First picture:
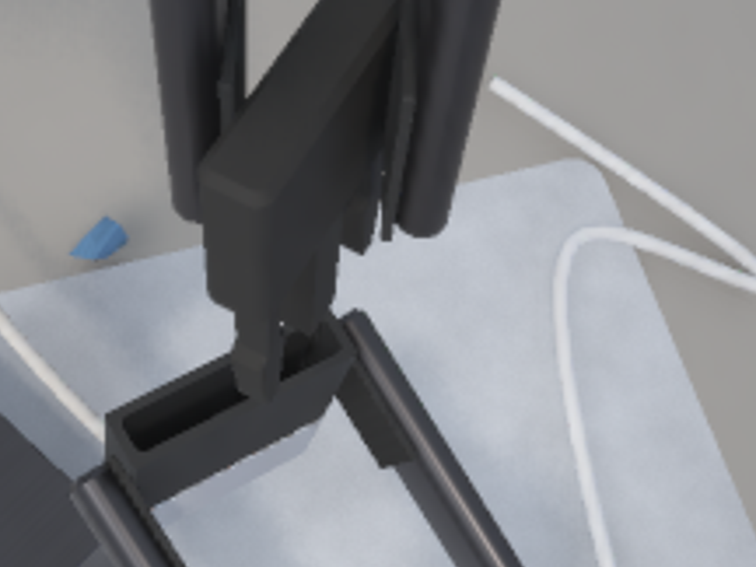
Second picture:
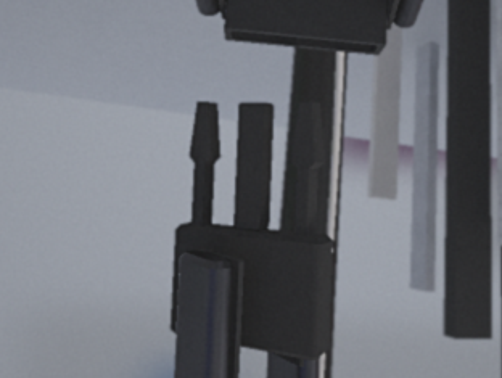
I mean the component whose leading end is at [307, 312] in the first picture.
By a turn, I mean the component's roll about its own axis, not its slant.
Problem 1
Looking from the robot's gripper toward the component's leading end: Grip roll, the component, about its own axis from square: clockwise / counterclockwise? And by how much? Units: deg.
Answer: Clockwise, 26.1°
